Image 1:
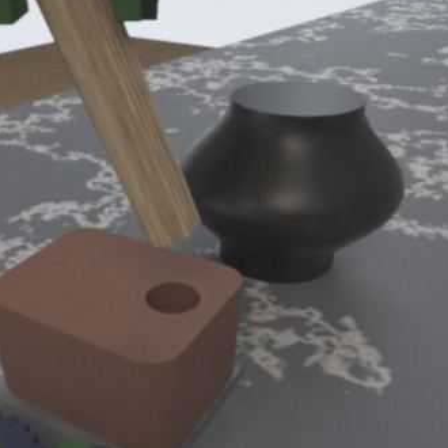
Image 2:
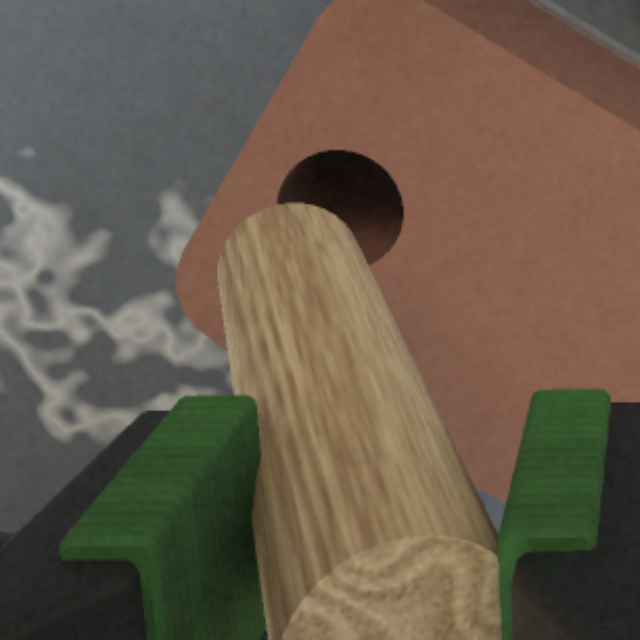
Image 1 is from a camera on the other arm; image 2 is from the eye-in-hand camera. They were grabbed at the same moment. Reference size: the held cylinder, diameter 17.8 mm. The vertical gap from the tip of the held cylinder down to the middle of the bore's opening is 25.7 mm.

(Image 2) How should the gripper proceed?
Tilt the held cylinder's back end 21° to the left, pivoting on its tip. Then push it straight in.
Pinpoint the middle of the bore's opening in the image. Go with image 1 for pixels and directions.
(172, 297)
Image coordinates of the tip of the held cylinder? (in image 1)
(173, 229)
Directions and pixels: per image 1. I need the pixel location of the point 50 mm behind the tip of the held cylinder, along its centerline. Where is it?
(105, 71)
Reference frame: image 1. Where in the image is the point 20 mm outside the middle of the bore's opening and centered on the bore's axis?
(173, 245)
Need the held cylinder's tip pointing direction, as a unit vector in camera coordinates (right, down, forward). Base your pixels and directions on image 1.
[0.38, 0.74, 0.55]
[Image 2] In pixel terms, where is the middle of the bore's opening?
(340, 210)
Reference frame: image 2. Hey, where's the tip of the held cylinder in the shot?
(290, 269)
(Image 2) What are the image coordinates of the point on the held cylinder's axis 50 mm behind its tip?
(340, 433)
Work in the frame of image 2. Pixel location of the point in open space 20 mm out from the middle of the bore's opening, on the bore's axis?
(303, 255)
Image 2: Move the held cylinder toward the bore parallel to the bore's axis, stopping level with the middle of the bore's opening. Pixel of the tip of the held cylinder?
(339, 210)
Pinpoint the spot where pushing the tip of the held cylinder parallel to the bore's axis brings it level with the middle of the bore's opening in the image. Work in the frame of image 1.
(172, 297)
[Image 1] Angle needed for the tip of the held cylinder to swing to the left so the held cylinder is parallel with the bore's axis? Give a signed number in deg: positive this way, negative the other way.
21
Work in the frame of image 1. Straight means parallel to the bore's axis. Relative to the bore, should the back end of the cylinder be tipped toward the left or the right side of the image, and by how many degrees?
Toward the right side, 21 degrees
